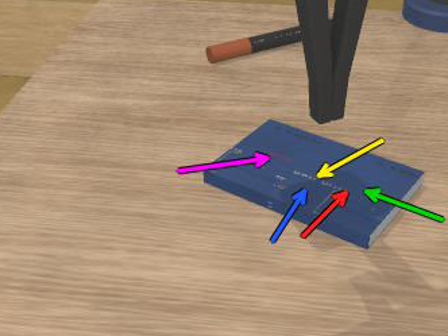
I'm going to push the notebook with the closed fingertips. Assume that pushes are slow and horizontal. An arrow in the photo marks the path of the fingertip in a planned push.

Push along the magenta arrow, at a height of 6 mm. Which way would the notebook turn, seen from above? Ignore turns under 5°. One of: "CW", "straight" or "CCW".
CW
